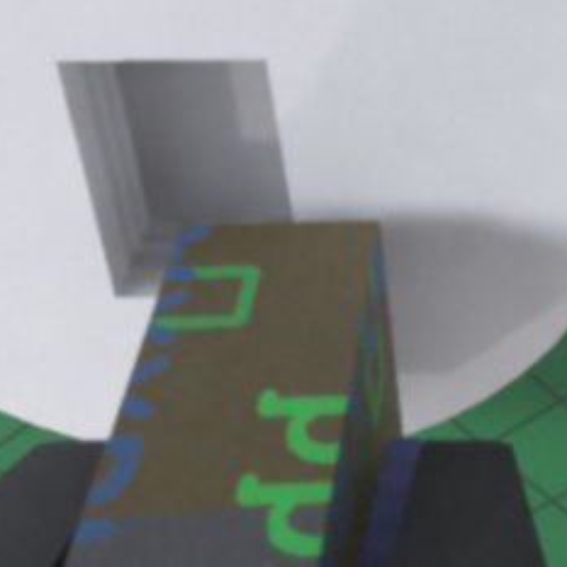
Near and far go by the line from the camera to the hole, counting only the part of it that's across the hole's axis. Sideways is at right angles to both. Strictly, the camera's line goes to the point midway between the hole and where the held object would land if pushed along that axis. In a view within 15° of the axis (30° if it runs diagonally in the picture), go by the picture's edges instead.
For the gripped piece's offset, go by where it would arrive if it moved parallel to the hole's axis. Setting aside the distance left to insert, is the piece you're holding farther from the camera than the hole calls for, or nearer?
Farther
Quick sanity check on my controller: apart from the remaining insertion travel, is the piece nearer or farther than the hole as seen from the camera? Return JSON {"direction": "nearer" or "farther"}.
{"direction": "farther"}
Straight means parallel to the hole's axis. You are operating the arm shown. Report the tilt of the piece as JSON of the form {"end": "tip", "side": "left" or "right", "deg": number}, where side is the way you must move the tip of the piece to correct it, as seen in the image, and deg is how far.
{"end": "tip", "side": "right", "deg": 2}
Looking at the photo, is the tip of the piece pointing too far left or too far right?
It's pointing too far left.
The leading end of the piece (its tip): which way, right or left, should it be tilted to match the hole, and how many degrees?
Right, 2°
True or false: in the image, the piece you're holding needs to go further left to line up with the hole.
True
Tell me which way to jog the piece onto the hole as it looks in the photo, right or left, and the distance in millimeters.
Left, 10.6 millimeters
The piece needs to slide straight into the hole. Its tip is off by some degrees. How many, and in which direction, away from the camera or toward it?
2 degrees, away from the camera.
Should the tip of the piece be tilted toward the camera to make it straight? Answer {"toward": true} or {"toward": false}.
{"toward": true}
